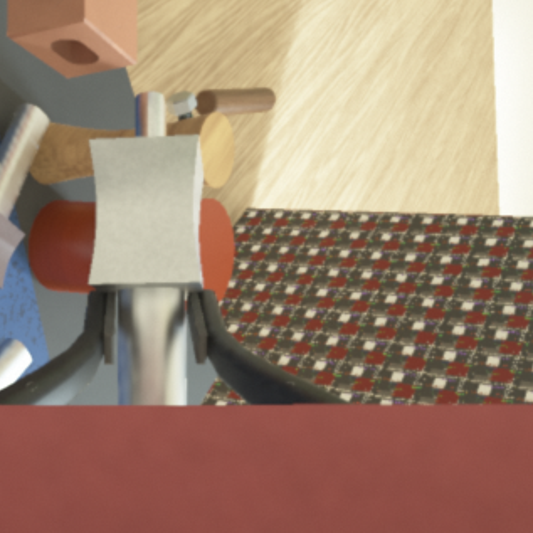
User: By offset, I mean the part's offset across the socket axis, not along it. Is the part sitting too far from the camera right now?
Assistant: Yes

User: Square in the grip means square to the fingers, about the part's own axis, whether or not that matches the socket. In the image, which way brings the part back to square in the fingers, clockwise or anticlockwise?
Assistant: clockwise

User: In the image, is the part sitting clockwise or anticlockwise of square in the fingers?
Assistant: anticlockwise

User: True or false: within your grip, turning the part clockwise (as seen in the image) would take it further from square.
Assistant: False

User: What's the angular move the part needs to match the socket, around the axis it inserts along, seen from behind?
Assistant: 19 degrees counterclockwise

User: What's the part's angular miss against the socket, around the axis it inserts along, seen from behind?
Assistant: 19 degrees clockwise

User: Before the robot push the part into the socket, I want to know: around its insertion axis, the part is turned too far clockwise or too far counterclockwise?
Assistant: Too far clockwise

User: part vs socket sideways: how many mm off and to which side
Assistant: 12 mm, right
